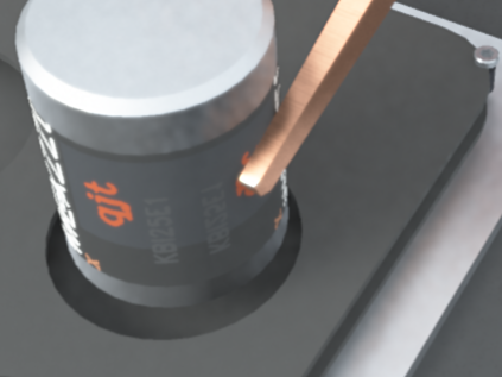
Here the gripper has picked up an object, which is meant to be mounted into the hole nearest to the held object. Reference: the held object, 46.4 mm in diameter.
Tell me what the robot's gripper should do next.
It's lined up and straight, so push it straight in.

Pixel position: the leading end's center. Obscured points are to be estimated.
[179, 223]

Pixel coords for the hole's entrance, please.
[174, 233]

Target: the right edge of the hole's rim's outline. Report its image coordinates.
[300, 212]

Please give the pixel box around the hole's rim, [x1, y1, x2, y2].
[45, 140, 301, 339]

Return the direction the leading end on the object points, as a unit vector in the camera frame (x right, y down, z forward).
[-0.02, 0.67, 0.74]

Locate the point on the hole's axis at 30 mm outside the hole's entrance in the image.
[158, 137]

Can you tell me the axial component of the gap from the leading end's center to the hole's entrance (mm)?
1.5

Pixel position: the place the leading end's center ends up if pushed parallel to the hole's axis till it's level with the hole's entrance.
[179, 228]

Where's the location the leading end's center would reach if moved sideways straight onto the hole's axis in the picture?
[174, 229]
